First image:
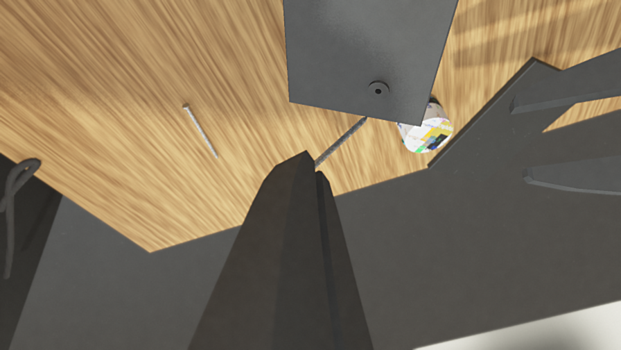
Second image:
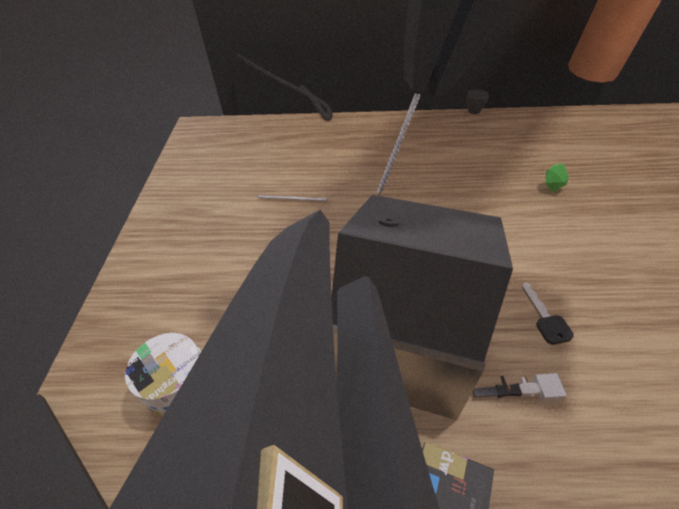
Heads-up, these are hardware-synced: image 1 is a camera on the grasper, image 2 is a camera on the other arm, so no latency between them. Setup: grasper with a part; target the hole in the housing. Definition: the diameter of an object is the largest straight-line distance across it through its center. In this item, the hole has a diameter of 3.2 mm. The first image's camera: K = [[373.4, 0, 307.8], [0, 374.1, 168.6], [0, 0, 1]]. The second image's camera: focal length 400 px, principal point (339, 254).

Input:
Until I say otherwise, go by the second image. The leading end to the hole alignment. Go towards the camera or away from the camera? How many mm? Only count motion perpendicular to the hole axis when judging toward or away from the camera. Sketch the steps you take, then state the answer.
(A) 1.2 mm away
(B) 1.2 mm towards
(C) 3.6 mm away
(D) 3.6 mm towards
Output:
The second image: leading end at (377, 196), hole at (389, 220)
The first image: leading end at (367, 116), hole at (378, 91)
Let g be the gap along the axis, d the offset away from the second image's camera, and s the offset to the right in the second image
s ≈ -7.7 mm
In the second image it looks 11.1 mm out along the axis: 0.95 g + 0.32 d + 0.01 s = 11.1
In the first image it looks -1.6 mm across the axis (right is positive): -0.97 d - 0.24 s = -1.6
Solving: g = 10.6 mm, d = 3.6 mm
Answer: D

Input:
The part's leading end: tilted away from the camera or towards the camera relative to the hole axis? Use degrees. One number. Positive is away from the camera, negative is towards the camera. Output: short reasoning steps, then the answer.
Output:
If it were straight, the part would be seen about 74° from end-on
It's seen about 89° from end-on
Its tail end leans 89 - 74 = 15° away from the camera, so its leading end points towards the camera
Answer: -15

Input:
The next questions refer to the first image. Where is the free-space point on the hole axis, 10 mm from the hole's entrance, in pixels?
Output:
(374, 104)

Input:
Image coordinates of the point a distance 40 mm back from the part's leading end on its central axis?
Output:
(325, 154)

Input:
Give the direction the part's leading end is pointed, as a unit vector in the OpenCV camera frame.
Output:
[0.55, -0.50, 0.66]

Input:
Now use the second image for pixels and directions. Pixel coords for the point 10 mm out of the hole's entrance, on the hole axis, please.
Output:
(391, 201)

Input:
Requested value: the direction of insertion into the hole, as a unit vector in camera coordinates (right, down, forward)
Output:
[-0.10, 0.90, 0.42]

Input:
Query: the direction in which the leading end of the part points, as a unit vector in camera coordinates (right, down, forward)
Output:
[-0.35, 0.92, 0.18]

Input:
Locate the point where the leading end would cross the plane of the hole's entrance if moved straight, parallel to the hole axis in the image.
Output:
(374, 215)

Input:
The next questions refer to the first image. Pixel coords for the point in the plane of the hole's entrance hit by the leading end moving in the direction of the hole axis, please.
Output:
(371, 103)
